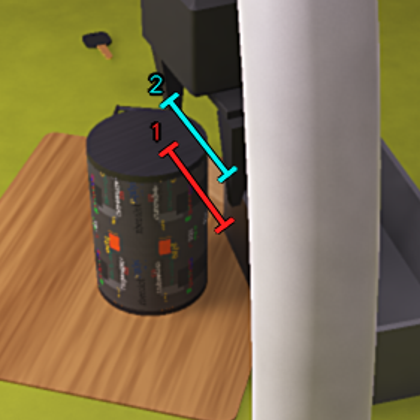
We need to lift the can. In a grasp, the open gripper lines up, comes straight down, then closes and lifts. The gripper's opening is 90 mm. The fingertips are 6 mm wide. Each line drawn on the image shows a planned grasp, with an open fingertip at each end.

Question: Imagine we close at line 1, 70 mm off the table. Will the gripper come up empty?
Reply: Yes.
